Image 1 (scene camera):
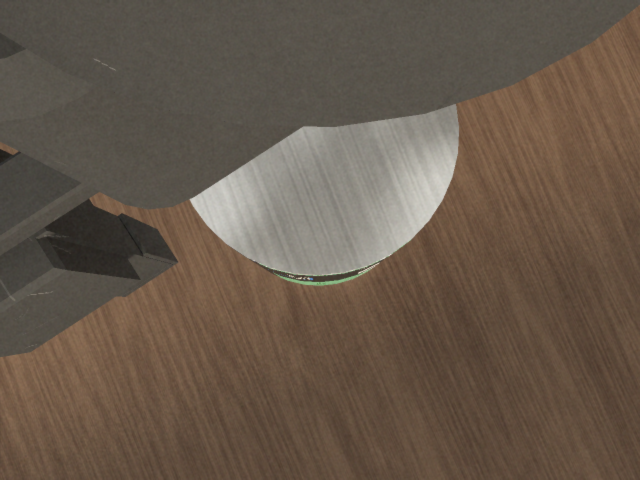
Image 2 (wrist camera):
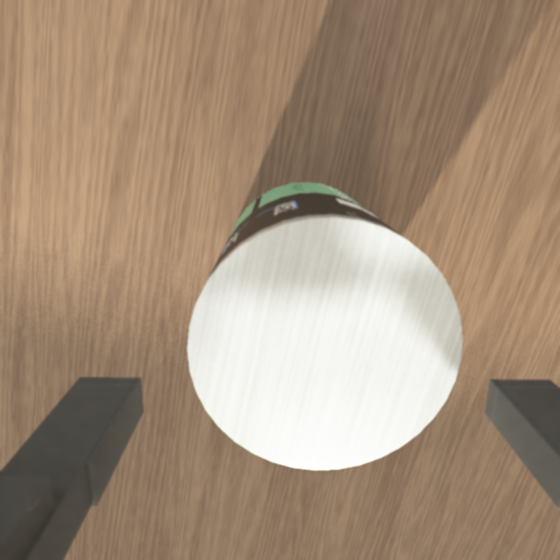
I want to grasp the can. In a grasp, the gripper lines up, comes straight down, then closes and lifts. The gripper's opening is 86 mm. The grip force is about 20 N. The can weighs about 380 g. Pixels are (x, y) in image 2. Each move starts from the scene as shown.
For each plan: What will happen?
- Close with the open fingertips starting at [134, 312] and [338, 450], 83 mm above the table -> It slips out as the fingers close.
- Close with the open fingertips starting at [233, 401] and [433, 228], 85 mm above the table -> It's held firmly, and lifts cleanly.
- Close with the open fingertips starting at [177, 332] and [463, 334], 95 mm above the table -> It's held firmly, and lifts cleanly.
